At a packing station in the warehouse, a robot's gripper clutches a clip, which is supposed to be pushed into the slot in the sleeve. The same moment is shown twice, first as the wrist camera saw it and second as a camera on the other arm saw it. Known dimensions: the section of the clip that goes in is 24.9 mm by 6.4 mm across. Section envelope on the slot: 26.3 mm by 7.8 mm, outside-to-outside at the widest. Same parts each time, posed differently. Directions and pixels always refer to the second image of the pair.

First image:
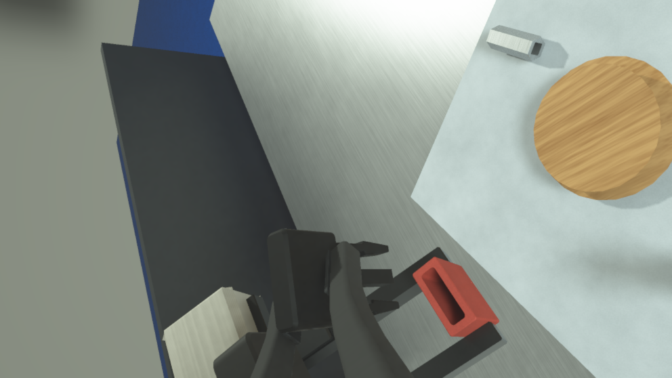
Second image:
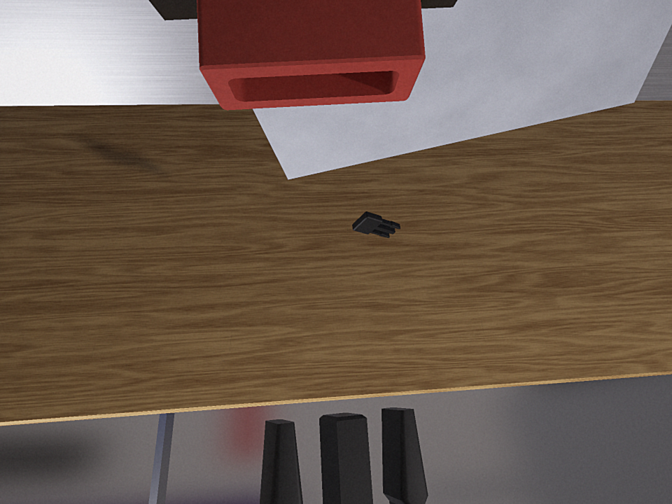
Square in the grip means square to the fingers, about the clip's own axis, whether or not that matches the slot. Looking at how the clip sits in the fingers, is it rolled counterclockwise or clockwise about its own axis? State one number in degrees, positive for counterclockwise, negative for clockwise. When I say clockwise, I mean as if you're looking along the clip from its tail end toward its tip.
-25
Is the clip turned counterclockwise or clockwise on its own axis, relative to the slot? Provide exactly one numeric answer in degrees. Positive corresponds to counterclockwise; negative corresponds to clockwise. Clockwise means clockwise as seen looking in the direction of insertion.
-25
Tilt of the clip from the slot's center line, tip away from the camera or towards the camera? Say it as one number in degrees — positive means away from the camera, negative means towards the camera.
11
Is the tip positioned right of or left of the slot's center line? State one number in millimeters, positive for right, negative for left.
1
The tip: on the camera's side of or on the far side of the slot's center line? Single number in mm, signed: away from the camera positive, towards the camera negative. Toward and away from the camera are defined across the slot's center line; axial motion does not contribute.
2

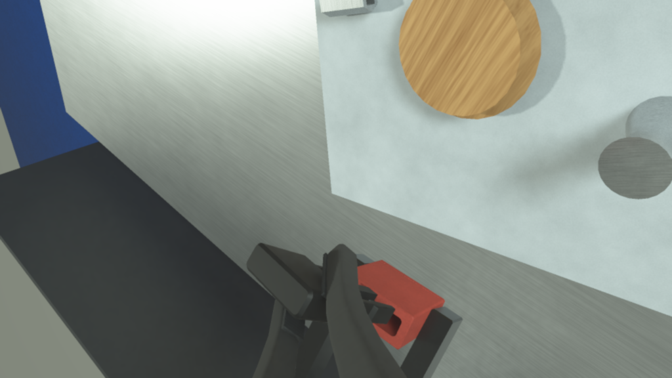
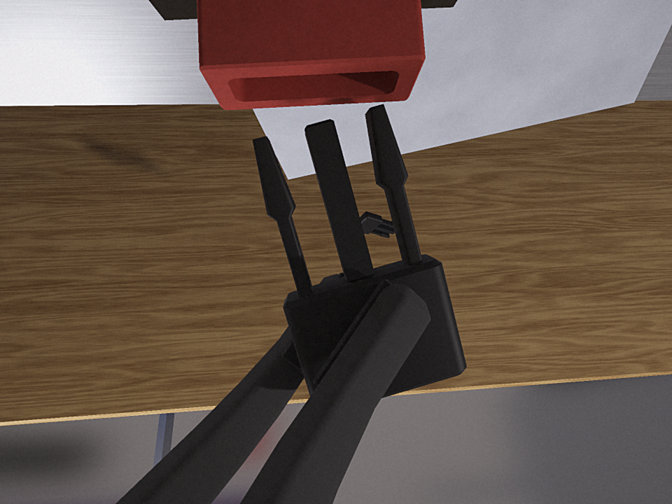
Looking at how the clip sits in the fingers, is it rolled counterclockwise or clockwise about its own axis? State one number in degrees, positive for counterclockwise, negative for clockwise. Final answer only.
22
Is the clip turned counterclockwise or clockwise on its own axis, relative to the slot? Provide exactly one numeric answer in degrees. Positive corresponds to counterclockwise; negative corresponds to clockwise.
-1
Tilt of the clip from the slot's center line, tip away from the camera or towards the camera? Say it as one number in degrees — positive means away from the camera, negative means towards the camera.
-14
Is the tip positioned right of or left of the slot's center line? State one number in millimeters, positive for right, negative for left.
0
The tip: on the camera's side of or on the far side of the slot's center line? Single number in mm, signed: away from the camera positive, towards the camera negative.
5

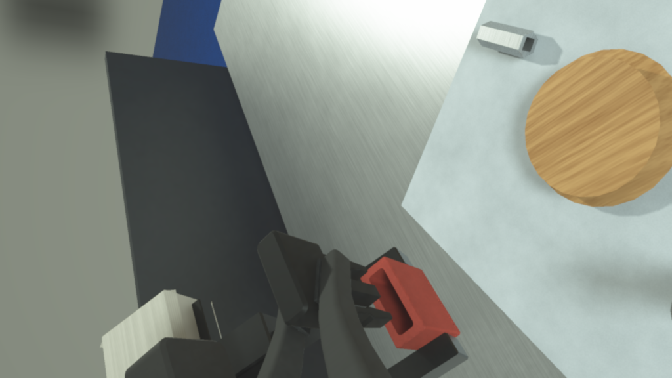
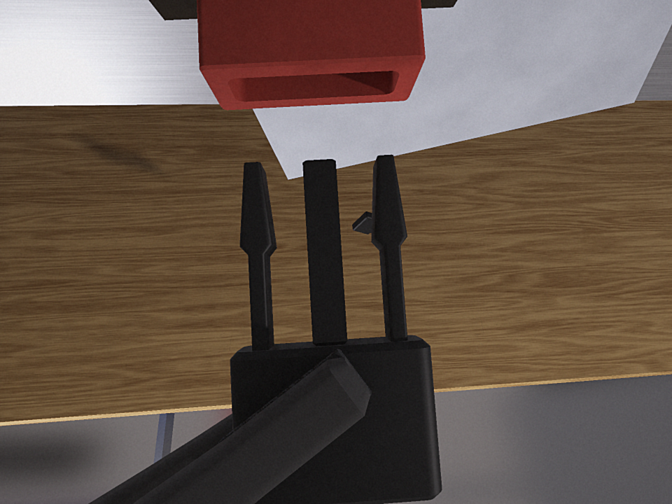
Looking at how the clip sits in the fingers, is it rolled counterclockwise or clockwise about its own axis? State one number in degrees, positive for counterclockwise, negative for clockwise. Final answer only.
0
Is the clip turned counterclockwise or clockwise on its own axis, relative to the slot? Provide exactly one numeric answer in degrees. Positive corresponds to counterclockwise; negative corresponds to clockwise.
0
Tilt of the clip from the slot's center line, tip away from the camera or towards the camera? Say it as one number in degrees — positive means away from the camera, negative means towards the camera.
0
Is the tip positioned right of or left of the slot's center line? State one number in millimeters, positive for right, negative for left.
0
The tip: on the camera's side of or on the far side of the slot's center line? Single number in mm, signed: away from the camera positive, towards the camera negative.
0
